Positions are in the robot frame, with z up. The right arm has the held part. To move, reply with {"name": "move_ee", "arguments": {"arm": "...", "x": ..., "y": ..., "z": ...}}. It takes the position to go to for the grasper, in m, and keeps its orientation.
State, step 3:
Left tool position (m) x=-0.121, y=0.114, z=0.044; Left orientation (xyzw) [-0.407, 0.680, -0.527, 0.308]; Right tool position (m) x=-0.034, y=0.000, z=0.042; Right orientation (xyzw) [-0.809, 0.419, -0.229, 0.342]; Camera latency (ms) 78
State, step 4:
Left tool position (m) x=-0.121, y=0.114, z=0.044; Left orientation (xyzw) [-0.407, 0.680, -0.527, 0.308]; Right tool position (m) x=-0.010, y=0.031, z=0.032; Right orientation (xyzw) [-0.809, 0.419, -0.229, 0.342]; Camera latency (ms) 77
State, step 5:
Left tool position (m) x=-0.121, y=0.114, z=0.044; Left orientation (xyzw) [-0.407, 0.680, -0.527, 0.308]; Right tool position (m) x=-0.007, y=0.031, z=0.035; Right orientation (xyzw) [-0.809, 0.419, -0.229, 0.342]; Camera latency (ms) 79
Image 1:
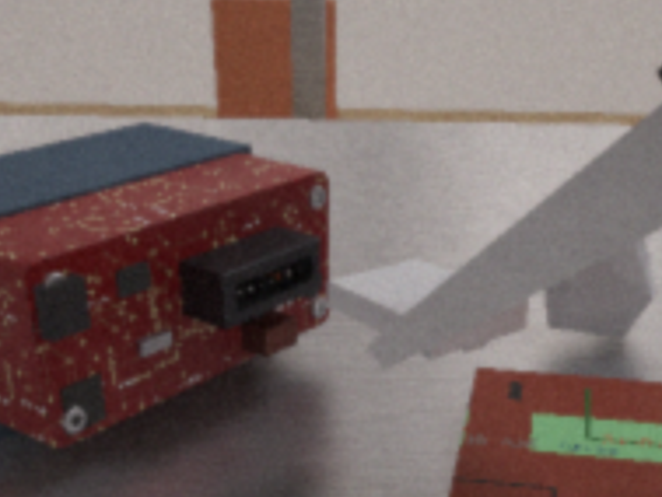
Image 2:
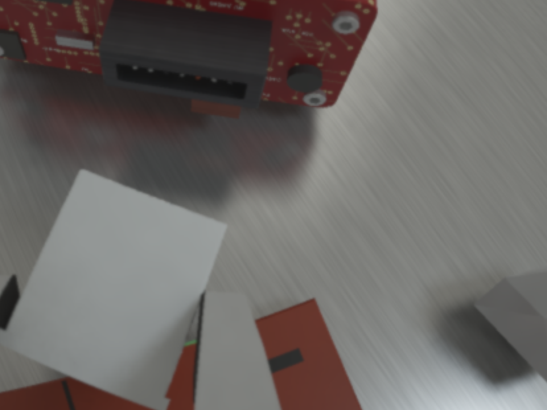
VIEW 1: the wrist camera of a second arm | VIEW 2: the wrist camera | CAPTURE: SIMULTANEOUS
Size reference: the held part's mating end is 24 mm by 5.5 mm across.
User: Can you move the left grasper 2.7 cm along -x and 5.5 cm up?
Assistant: {"name": "move_ee", "arguments": {"arm": "left", "x": -0.148, "y": 0.114, "z": 0.099}}
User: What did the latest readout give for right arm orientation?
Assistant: [-0.809, 0.419, -0.229, 0.342]
